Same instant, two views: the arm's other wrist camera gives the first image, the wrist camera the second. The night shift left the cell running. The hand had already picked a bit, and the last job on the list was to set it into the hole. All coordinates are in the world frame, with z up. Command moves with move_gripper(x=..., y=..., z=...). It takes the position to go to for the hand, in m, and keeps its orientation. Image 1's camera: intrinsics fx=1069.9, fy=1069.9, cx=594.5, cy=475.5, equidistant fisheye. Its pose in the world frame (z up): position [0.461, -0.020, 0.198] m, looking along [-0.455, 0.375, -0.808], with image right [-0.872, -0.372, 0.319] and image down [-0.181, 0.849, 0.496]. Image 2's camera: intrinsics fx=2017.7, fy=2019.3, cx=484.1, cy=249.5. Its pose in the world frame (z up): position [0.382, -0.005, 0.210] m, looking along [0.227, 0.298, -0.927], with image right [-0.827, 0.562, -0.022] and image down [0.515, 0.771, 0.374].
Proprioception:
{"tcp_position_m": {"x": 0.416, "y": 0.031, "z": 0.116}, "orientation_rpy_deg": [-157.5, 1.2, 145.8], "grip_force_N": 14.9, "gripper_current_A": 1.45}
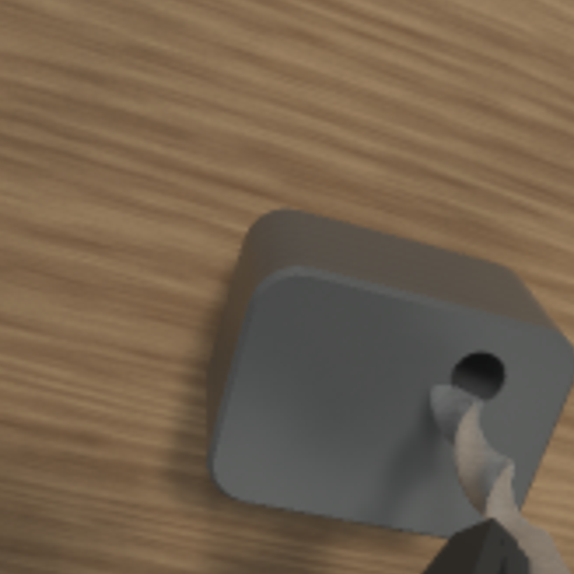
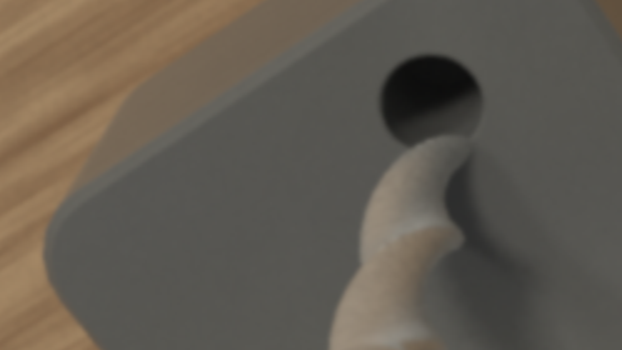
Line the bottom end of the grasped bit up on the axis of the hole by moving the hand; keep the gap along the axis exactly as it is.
move_gripper(x=0.413, y=0.028, z=0.116)

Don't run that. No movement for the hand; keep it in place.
move_gripper(x=0.416, y=0.031, z=0.116)
